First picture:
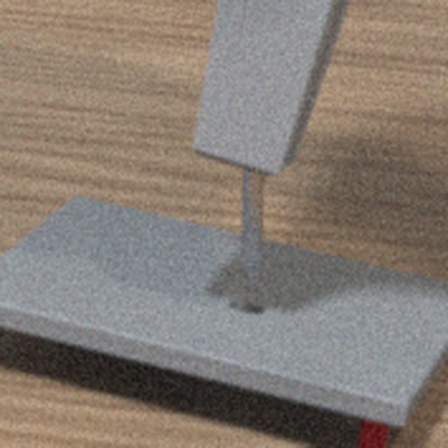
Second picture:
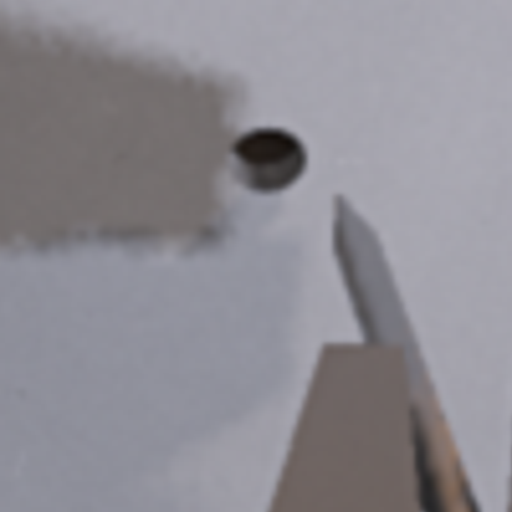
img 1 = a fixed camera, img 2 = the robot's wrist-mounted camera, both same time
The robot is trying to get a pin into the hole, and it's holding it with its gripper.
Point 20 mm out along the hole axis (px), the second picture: [289, 311]
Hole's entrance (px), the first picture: [247, 307]
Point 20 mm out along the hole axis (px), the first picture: [264, 202]
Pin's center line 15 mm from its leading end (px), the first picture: [252, 204]
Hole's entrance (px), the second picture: [267, 160]
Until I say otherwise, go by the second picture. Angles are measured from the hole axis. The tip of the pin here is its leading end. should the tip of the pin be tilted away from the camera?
yes
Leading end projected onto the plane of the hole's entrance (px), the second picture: [330, 152]
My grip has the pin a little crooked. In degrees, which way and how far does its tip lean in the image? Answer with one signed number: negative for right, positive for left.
6°
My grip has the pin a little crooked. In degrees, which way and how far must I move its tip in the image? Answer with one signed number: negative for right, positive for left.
-6°
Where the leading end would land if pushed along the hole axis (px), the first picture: [245, 316]
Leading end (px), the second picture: [339, 197]
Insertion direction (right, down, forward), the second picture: [-0.01, -0.42, 0.91]
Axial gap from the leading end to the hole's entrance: 6.4 mm
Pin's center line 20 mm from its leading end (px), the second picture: [404, 381]
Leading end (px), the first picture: [251, 282]
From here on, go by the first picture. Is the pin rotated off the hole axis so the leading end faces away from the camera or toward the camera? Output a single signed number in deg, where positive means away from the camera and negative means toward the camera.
7
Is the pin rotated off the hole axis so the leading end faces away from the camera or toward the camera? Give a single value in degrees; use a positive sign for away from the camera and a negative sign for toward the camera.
7
